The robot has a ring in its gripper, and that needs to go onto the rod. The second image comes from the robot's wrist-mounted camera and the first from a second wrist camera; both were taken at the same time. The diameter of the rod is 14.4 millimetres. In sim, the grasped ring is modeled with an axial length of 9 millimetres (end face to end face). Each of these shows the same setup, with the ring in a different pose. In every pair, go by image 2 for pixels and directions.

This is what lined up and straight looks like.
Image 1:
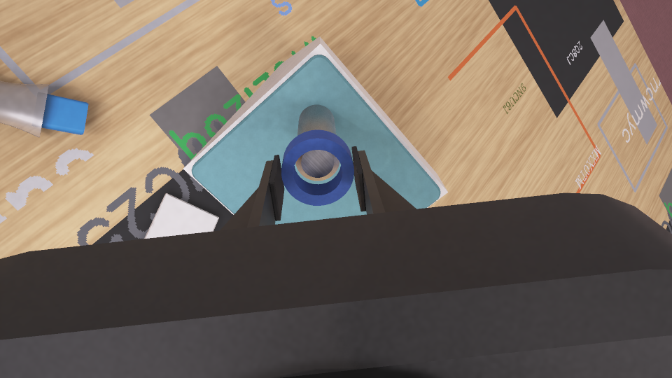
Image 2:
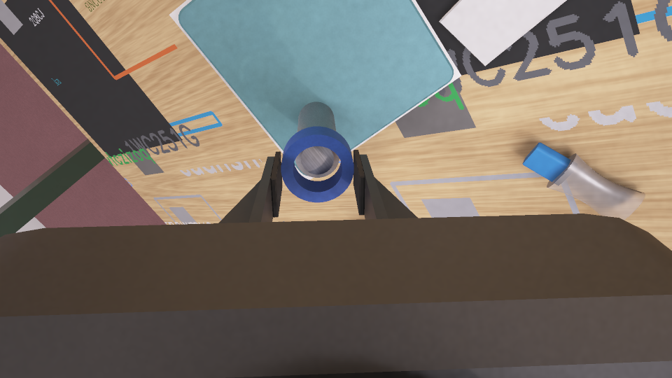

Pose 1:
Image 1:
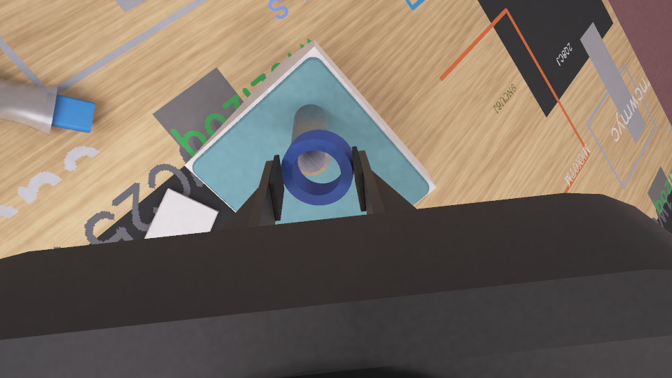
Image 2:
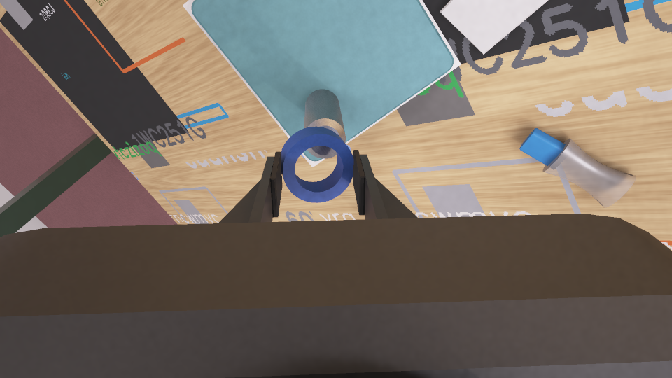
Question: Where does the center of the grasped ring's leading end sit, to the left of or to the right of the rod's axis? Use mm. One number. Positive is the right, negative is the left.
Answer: -4

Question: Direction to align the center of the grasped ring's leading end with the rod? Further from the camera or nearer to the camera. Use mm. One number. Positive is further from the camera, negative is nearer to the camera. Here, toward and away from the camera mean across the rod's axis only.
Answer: -3

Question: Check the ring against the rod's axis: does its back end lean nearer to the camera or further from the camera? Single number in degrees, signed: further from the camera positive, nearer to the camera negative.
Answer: -1

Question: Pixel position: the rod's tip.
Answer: (324, 140)

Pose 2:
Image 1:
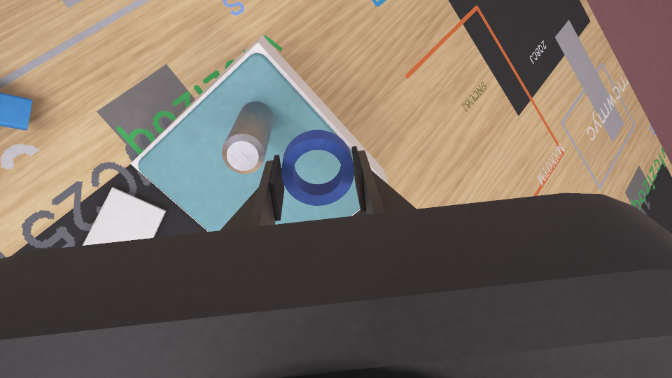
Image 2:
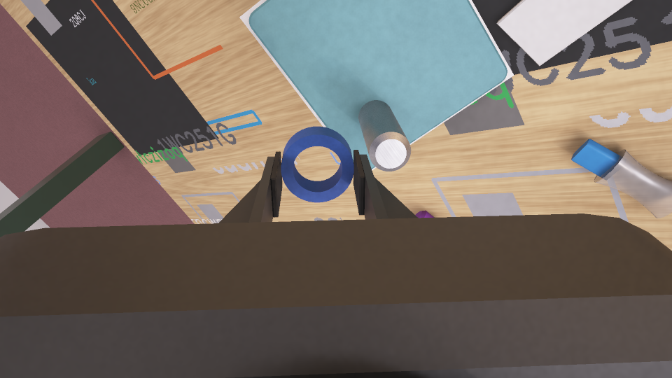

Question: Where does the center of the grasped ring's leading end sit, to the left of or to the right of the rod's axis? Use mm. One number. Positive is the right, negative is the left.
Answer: -24

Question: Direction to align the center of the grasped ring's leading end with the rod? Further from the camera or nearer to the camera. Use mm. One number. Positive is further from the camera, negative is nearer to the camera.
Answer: 7

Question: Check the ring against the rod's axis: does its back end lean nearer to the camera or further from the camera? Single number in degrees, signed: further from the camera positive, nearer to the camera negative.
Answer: 0

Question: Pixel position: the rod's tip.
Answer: (390, 154)
